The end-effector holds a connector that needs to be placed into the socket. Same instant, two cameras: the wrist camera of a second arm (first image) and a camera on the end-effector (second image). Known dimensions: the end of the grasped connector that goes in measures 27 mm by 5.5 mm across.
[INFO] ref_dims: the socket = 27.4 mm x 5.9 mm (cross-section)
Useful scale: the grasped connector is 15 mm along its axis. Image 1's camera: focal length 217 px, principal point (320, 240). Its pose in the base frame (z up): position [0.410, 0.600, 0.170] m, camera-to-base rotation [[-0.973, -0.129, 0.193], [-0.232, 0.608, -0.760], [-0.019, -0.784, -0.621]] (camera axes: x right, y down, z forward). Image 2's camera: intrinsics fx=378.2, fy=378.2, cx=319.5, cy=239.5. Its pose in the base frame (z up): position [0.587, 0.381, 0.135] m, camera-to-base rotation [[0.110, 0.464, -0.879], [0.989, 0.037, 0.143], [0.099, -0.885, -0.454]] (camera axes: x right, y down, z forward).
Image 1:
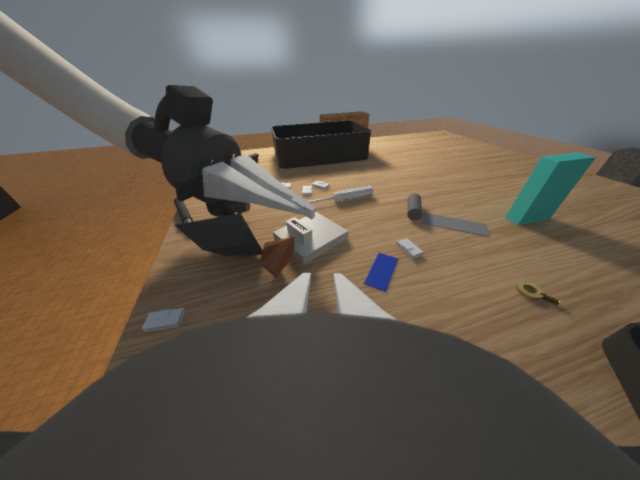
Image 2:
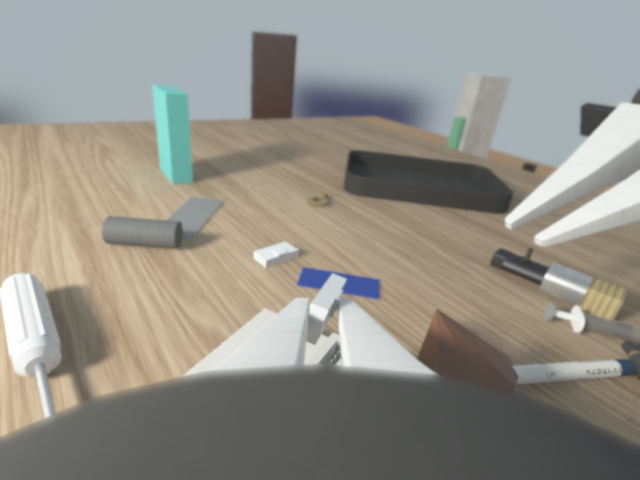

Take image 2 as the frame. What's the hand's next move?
Tilt the connector's back end 10 deg to the left and 8 deg nearer to the camera, pivoting on its bottom. Twist it 12 deg clockwise, as seen from its back end. Move the connector 5.0 mm to the right and 5.0 mm nearer to the camera. Then slide it straight in.

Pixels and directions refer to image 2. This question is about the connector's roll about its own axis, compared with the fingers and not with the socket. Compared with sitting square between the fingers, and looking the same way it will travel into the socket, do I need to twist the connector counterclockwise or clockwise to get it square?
counterclockwise

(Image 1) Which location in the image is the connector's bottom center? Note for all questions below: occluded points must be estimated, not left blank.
(303, 213)

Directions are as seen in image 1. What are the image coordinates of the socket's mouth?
(298, 225)

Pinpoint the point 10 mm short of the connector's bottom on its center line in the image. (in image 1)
(303, 206)

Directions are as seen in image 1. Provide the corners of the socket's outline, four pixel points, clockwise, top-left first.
(289, 221), (293, 219), (308, 229), (304, 231)

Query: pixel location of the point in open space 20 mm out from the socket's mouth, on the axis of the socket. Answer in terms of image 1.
(297, 210)

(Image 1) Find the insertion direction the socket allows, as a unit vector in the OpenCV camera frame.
[0.02, 0.78, 0.62]

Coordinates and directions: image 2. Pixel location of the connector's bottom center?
(318, 324)

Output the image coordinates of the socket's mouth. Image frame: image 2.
(326, 364)

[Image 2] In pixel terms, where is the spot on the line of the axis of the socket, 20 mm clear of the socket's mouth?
(332, 322)

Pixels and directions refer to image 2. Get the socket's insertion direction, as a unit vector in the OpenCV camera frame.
[-0.10, 0.89, 0.45]

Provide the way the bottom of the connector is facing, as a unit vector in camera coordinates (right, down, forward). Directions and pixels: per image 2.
[-0.28, 0.90, 0.33]

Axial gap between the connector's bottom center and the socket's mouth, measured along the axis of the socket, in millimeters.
14.1 mm

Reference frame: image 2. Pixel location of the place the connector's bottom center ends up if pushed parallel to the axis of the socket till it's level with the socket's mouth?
(315, 352)

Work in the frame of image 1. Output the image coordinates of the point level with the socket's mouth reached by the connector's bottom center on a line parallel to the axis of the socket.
(304, 223)
